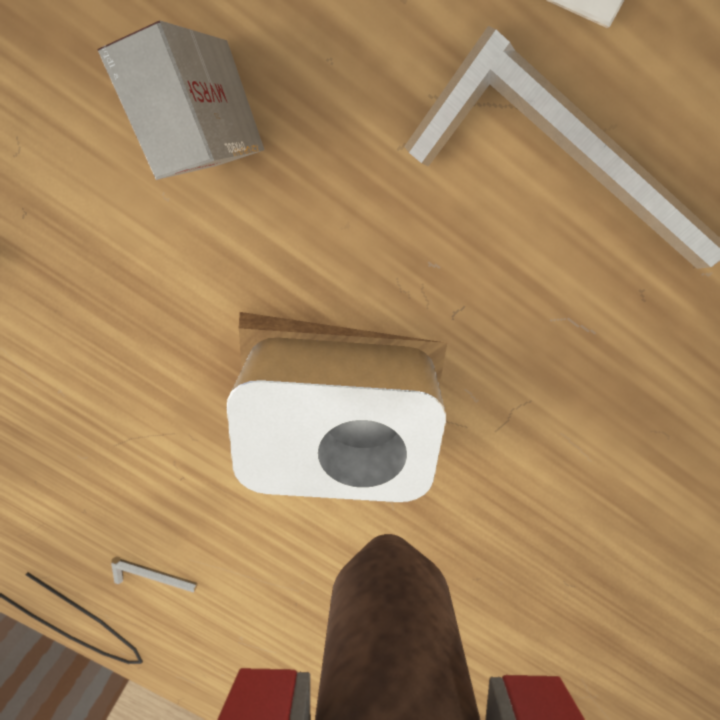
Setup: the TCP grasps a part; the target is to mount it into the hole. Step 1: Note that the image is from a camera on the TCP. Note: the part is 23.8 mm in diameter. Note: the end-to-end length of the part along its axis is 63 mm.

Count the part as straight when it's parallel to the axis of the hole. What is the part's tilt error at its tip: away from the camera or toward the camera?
The tip is off by 20° away from the camera.

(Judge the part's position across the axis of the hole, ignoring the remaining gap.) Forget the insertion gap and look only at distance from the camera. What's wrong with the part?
Too close to the camera.

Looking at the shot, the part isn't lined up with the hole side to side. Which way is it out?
Right

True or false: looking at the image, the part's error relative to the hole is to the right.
True

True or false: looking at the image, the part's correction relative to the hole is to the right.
False
